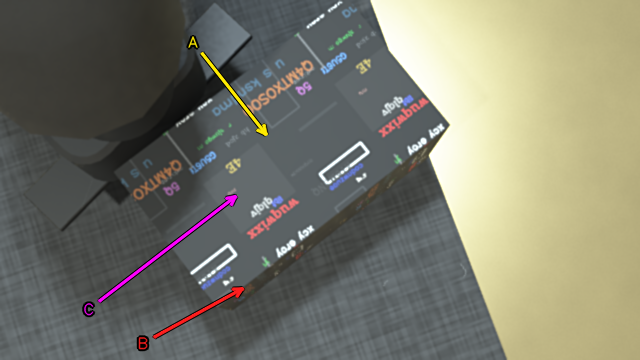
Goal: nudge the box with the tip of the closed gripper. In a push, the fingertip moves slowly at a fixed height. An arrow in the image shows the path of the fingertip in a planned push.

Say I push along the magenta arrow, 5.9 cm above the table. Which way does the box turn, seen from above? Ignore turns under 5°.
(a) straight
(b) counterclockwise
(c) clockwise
a
